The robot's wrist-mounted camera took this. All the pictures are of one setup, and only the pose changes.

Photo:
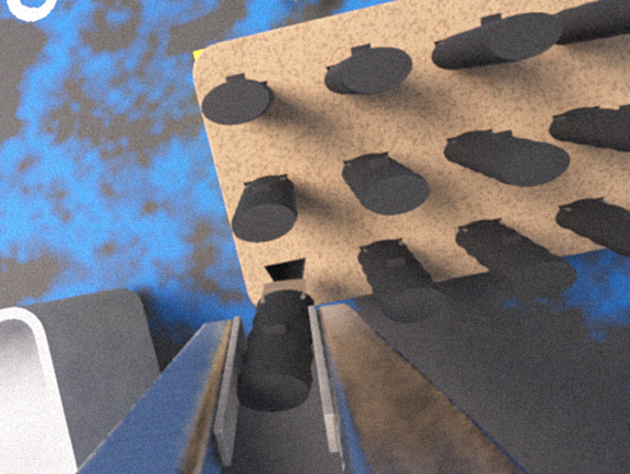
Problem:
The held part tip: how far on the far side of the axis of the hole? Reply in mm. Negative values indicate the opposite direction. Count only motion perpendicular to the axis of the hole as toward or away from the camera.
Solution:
0.1
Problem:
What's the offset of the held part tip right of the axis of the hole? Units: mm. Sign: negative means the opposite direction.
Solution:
0.0
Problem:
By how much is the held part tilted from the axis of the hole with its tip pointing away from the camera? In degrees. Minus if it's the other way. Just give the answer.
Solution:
-3
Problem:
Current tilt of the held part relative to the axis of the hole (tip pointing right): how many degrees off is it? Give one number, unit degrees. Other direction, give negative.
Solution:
4
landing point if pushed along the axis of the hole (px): (287, 274)

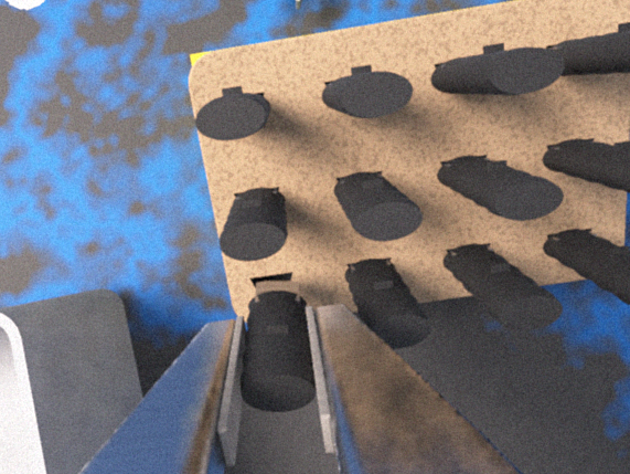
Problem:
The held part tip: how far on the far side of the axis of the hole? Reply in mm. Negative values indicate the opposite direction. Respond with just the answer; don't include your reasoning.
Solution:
-2.9
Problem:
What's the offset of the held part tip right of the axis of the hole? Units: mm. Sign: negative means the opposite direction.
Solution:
1.2
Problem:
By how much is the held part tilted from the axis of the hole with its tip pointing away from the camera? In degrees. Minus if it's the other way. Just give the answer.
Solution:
-2
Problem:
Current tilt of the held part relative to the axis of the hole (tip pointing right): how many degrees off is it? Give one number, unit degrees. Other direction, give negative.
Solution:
0
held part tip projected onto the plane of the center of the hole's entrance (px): (277, 277)
